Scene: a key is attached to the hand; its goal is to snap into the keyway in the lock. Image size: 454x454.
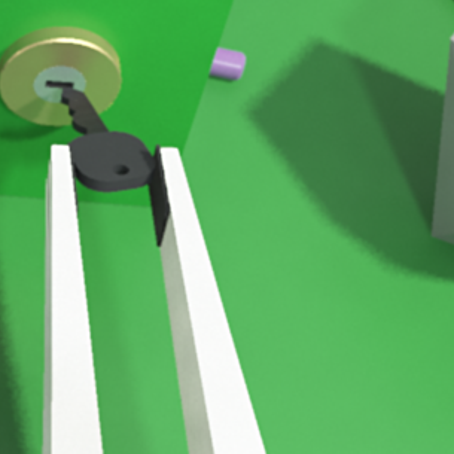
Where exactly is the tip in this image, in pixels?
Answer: [66, 91]

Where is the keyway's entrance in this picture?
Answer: [59, 84]

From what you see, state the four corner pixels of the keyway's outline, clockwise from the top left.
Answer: [46, 80], [74, 82], [72, 89], [44, 87]

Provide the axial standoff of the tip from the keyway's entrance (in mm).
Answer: 2.9 mm

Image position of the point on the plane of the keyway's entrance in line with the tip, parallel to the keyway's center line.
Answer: [65, 83]

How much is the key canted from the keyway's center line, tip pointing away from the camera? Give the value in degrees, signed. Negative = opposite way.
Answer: +9

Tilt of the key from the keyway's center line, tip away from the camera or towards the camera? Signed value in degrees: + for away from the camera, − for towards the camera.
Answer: +9

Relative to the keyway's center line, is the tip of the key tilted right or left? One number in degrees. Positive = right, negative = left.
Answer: -18

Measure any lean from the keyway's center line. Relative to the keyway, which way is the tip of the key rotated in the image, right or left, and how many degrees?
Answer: Left, 18 degrees
